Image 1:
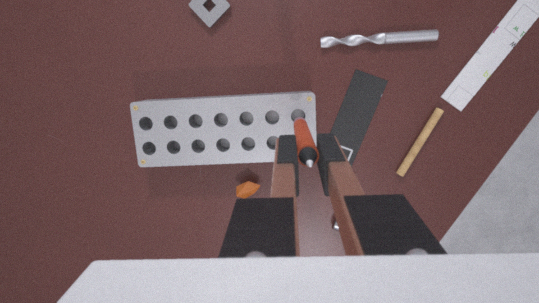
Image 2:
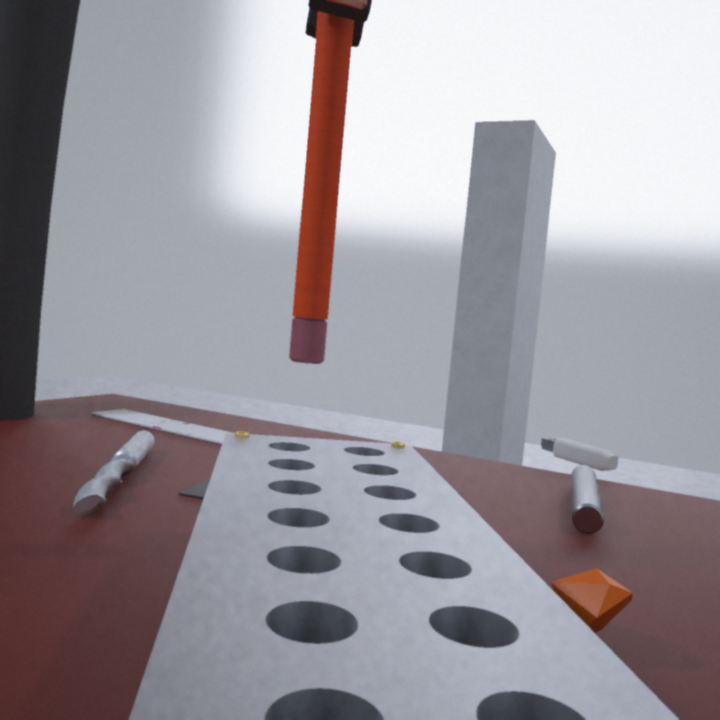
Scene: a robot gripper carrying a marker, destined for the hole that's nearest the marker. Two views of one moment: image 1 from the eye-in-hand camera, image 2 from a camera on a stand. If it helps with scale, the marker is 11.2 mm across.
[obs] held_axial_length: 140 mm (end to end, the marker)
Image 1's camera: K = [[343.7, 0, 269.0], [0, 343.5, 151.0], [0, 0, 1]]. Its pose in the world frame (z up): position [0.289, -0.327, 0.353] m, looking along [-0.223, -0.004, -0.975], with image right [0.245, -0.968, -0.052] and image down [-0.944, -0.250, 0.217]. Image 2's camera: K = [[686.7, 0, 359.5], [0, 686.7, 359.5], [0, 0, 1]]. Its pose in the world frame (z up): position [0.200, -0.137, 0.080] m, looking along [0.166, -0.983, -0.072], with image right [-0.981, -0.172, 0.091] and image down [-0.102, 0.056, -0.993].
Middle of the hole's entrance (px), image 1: (298, 116)
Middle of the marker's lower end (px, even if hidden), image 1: (299, 123)
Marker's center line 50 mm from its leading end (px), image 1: (302, 133)
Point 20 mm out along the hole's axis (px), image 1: (298, 118)
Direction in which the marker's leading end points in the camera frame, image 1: [0.05, -0.22, 0.97]
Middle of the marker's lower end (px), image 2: (306, 362)
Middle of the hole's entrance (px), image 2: (289, 446)
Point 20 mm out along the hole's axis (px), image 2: (294, 384)
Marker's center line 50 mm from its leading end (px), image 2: (320, 202)
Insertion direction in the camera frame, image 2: [-0.09, 0.99, 0.07]
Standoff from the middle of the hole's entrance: 27 mm
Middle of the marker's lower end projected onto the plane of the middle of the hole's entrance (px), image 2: (299, 446)
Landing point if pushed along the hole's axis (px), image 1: (298, 119)

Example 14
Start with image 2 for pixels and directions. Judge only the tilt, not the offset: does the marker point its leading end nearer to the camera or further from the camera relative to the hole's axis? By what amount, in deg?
0 deg

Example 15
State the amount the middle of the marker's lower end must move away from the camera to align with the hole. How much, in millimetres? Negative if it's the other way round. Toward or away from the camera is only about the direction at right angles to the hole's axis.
-1

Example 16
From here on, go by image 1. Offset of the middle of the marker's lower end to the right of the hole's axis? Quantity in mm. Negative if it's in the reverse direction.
1

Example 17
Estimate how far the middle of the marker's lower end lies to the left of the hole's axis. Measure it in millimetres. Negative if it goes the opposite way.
-1

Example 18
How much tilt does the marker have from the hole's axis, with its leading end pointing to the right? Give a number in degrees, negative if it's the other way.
0
